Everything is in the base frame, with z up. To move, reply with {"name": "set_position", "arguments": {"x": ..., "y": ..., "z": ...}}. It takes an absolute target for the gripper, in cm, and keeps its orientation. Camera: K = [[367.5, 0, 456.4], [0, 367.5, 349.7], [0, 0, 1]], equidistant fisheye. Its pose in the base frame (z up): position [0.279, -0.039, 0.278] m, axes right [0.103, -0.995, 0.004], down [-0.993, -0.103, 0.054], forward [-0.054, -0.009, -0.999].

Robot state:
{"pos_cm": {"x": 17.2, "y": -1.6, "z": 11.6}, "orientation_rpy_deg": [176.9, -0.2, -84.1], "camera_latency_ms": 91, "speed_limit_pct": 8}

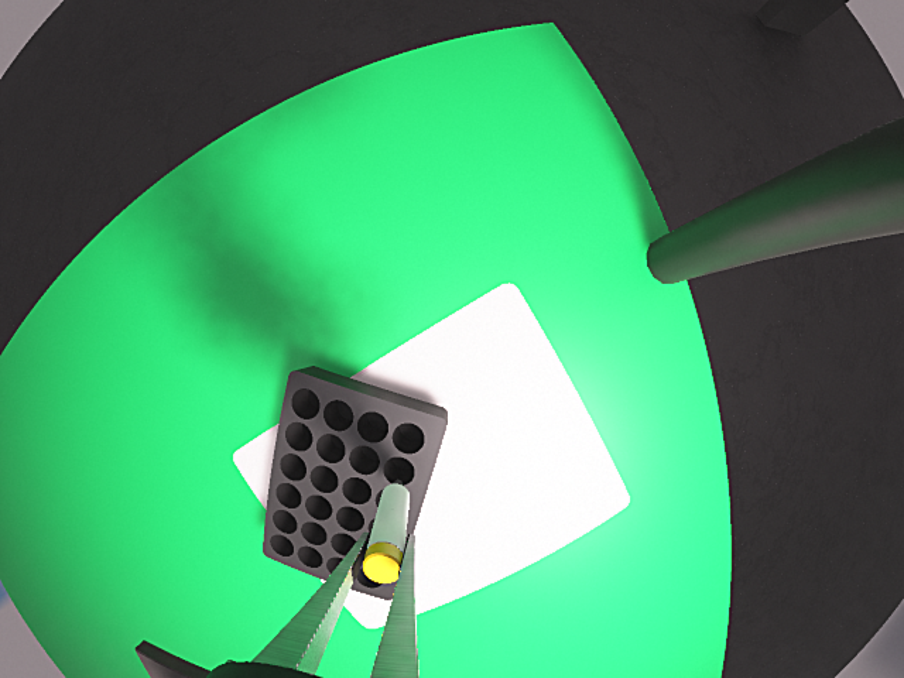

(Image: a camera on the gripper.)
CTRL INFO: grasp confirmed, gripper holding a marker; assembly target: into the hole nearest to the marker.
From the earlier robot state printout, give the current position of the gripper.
{"x": 17.2, "y": -1.6, "z": 11.6}
